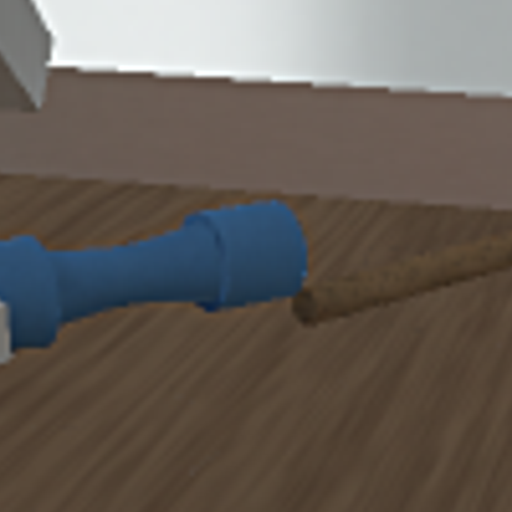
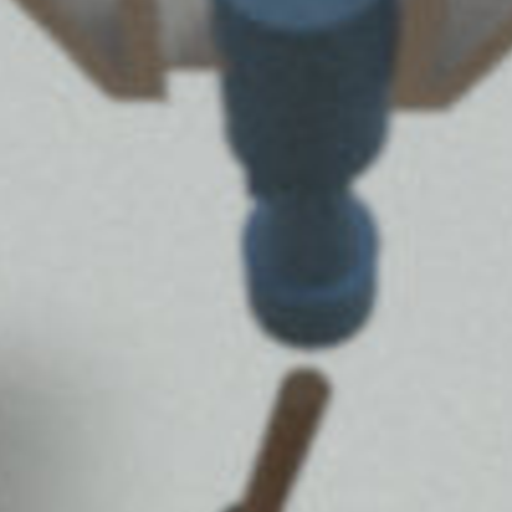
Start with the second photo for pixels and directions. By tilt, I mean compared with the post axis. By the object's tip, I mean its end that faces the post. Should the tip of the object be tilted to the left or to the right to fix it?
The tip should be tilted to the left.
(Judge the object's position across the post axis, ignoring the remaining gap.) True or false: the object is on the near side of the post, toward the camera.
False
